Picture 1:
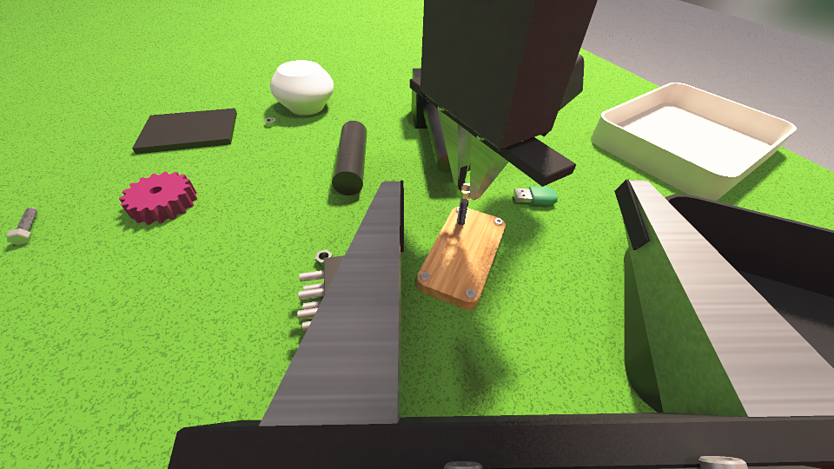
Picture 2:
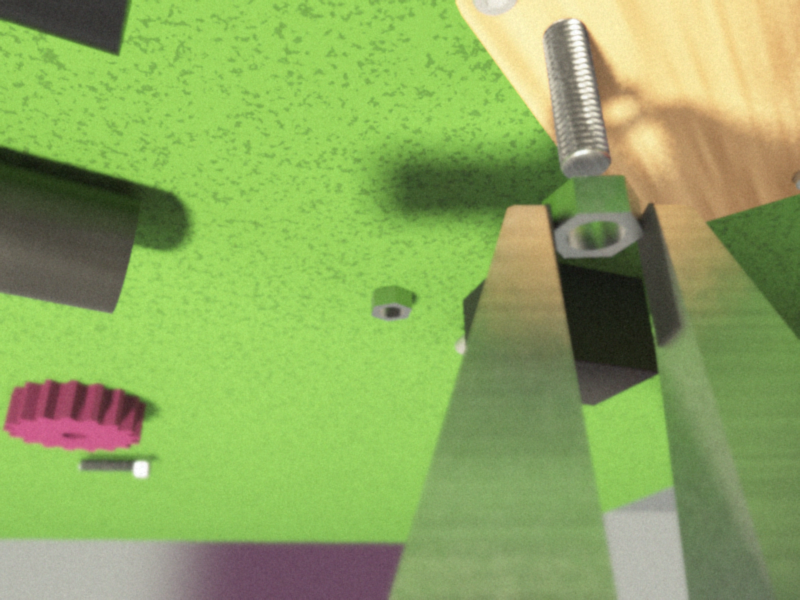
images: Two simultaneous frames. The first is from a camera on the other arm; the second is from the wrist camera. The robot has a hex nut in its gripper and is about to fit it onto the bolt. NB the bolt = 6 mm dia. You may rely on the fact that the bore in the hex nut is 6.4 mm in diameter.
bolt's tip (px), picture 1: (464, 199)
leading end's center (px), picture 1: (465, 194)
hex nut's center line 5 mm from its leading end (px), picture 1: (466, 188)
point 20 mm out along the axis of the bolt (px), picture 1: (469, 174)
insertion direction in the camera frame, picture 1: [-0.04, 0.70, 0.72]
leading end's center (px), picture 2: (590, 198)
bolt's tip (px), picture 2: (586, 166)
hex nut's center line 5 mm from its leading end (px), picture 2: (595, 235)
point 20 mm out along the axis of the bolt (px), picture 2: (611, 319)
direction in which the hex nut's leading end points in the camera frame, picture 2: [0.00, -0.90, 0.43]
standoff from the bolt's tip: 4 mm
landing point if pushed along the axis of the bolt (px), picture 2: (584, 167)
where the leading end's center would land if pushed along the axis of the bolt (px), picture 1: (464, 199)

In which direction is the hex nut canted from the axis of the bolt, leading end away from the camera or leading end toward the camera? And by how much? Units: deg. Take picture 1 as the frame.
0°
